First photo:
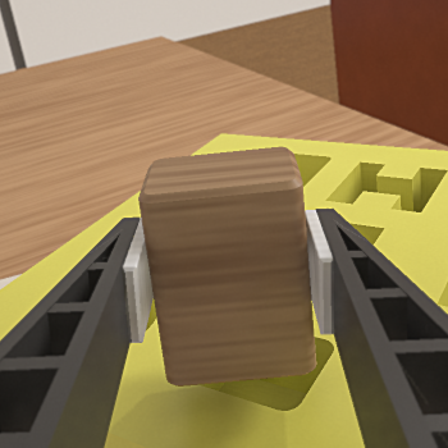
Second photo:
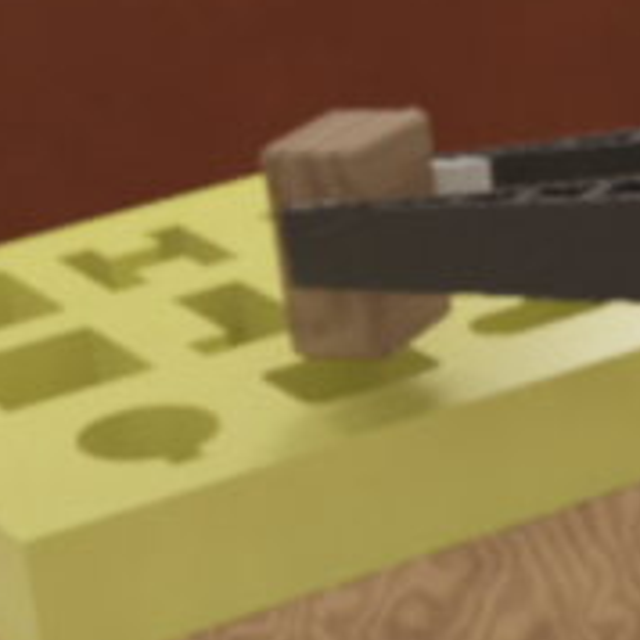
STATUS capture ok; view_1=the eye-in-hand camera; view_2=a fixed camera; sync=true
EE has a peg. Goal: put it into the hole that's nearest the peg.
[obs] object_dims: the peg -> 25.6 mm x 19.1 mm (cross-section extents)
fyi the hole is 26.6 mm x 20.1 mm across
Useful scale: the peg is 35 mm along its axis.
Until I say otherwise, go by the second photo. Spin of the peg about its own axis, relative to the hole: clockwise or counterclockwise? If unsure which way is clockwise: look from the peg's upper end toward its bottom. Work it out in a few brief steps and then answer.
Across its bottom, its midline runs from (329, 335) to (418, 337)
Matched to the hole, that would run from (349, 326) to (399, 346)
So it's rolled about 32° counterclockwise
Answer: Counterclockwise

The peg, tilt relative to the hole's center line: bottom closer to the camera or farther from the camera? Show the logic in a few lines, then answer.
If it were straight, the peg would be seen about 69° from end-on
It's seen about 73° from end-on
Its upper end leans 73 - 69 = 4° farther from the camera, so its bottom points closer to the camera
Answer: Closer

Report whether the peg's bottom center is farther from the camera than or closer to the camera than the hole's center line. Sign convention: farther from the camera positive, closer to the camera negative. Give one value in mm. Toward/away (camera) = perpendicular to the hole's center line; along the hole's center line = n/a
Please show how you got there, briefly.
The second photo: bottom at (373, 336), hole at (350, 370)
The first photo: bottom at (240, 350), hole at (254, 358)
Let g be the gap along the axis, d the offset away from the second photo's camera, and s the offset to the right in the second photo
s ≈ 4.4 mm
In the second photo it looks 5.1 mm out along the axis: 0.93 g + 0.36 d = 5.1
In the first photo it looks -2.2 mm across the axis (right is positive): 0.89 d + 0.46 s = -2.2
Solving: g = 7.3 mm, d = -4.7 mm
Answer: -4.7

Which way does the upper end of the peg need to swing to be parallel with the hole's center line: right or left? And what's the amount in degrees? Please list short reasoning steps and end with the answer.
Bottom at (373, 336)
30 mm back along its center line: (347, 159)
If it were straight, that would be at (354, 161)
The difference has a component of 6.2 px left
At about 6.19 px/mm, that's 6.2 / 6.19 = 1.0 mm
Its upper end leans asin(1.0 / 30) = 2° that way, so its bottom points right
Answer: Right, 2 degrees
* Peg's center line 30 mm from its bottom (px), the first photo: (223, 195)
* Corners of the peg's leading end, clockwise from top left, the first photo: (178, 329), (301, 318), (312, 374), (172, 387)
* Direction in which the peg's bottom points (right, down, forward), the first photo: [0.10, 0.95, 0.30]
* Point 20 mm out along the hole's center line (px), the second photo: (337, 256)
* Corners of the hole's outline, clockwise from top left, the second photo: (253, 374), (389, 333), (449, 365), (310, 408)
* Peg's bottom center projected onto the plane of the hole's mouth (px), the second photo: (378, 377)
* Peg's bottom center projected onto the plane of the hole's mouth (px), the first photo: (246, 382)
